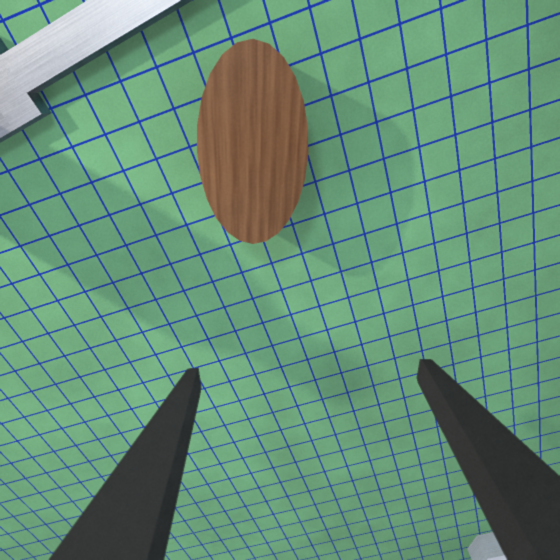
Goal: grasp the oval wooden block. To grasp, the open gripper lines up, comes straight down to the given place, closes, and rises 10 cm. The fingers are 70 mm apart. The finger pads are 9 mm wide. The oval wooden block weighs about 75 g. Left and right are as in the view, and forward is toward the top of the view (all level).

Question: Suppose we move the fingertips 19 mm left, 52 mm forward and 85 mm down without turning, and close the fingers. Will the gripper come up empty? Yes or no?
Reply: No

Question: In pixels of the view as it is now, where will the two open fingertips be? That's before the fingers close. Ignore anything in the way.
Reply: (177, 165) and (329, 160)

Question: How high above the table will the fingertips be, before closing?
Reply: 31 mm
